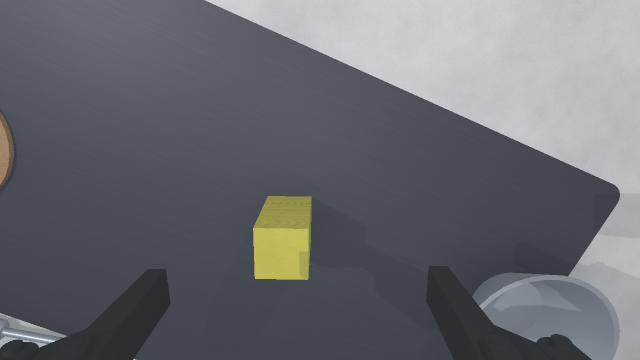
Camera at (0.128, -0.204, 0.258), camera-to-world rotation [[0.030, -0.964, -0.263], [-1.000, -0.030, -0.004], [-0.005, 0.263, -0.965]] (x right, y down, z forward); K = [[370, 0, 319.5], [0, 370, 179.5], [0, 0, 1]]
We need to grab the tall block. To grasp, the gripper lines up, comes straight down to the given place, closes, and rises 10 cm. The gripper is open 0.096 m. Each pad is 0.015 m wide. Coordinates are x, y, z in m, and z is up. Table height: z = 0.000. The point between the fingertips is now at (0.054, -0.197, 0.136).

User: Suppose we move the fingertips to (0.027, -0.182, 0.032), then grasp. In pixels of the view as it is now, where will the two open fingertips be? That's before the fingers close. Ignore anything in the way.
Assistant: (211, 237) and (356, 236)

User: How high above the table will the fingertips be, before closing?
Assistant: 0.032 m

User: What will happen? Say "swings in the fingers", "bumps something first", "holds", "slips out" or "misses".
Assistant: holds

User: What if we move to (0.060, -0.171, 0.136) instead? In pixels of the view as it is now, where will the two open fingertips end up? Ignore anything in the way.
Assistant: (96, 270) and (358, 267)

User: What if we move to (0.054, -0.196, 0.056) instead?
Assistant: (220, 212) and (386, 210)
